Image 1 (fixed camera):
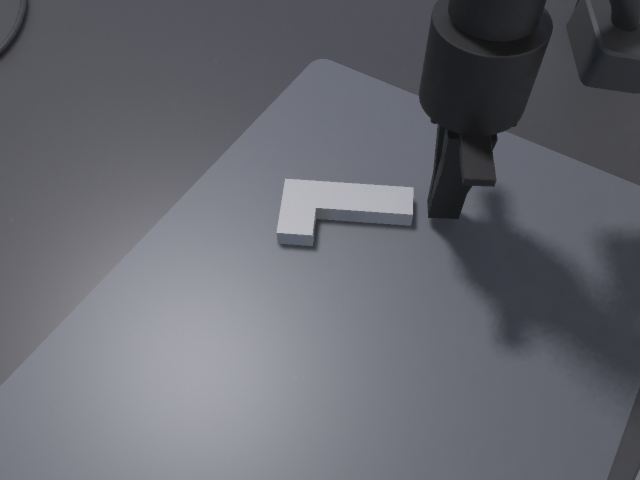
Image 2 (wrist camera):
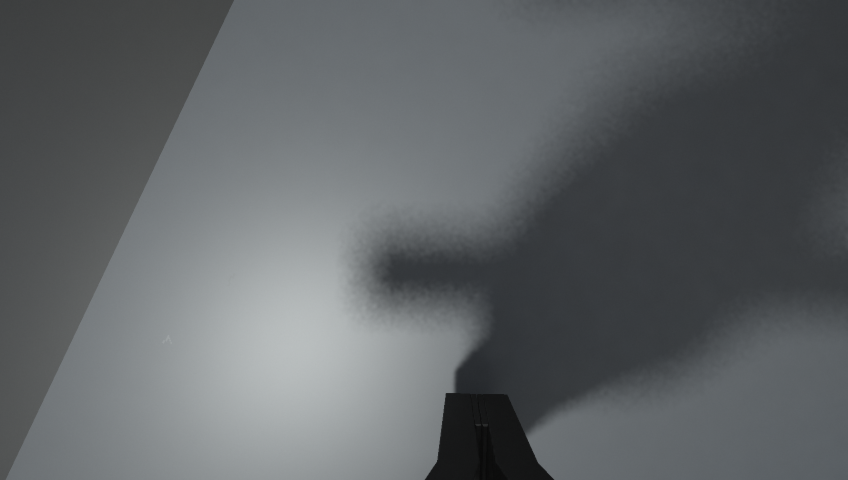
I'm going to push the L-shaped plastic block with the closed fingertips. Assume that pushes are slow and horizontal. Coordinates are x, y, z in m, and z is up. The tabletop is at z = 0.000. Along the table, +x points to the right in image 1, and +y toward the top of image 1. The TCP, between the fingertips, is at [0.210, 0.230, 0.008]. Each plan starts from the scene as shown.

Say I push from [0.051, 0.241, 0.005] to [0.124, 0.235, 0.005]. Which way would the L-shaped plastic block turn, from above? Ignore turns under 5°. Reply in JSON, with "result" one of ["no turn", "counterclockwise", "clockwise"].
{"result": "no turn"}

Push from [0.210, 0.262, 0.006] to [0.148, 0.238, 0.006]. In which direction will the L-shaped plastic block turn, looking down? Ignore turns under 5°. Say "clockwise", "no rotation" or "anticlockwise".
clockwise

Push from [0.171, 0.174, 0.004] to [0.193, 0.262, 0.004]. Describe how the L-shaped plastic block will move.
It slides, and turns counterclockwise by about 40° (seen from above).

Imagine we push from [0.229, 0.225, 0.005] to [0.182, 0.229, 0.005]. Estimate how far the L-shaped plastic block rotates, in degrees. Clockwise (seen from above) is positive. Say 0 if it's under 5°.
0

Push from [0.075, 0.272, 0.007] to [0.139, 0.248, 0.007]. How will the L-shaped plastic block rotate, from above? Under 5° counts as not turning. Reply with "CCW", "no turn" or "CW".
no turn

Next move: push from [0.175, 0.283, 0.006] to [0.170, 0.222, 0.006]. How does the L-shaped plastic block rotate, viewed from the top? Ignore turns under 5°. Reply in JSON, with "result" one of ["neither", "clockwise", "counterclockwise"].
{"result": "clockwise"}

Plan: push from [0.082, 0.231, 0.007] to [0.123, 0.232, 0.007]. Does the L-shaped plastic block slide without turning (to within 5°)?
Yes

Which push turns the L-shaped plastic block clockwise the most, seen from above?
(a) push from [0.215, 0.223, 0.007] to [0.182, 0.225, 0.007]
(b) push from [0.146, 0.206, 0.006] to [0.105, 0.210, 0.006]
(b)

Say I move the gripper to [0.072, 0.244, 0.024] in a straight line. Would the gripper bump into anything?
Yes.

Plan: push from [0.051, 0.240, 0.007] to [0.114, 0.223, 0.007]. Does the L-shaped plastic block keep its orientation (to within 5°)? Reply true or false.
false
